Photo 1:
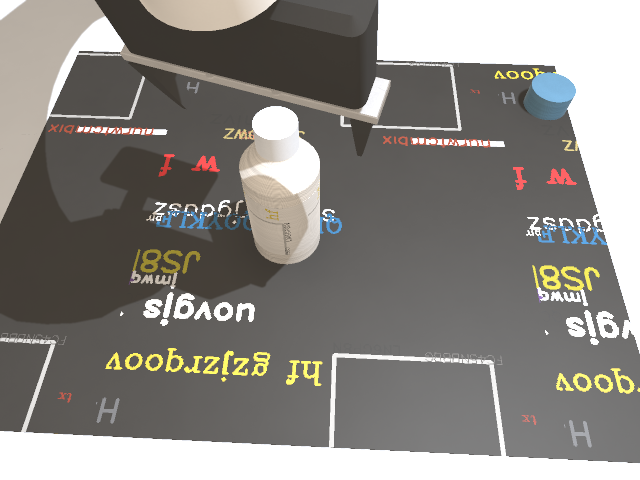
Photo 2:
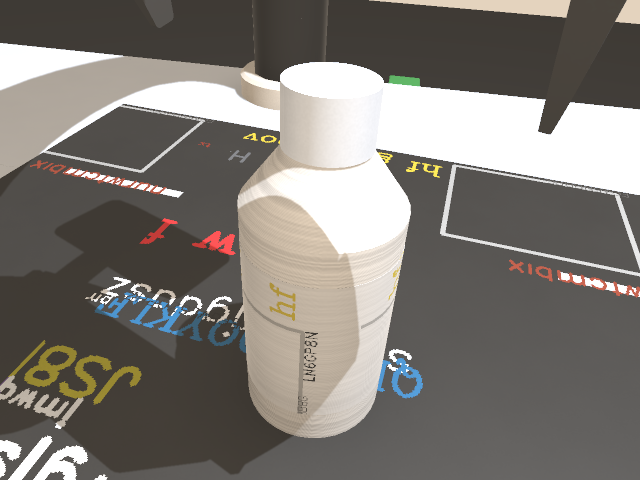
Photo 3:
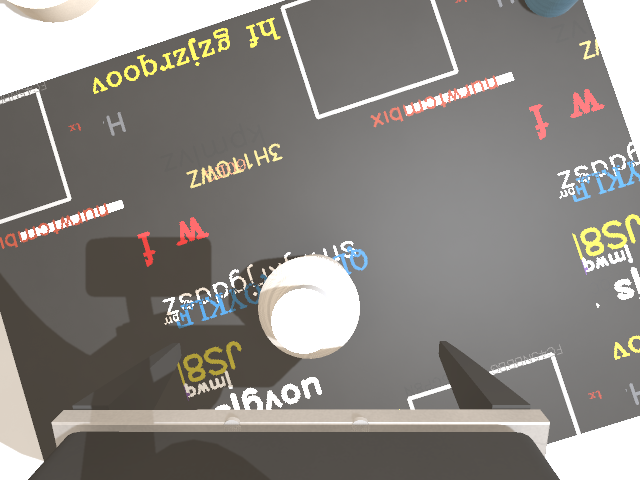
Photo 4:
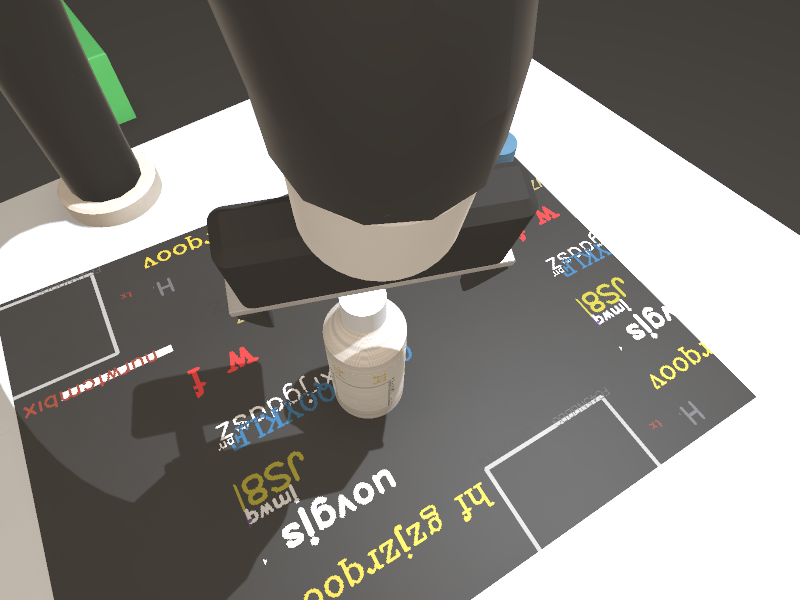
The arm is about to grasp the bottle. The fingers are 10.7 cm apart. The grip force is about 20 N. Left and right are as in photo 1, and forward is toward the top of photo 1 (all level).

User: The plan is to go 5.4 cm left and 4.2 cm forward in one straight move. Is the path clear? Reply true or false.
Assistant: true
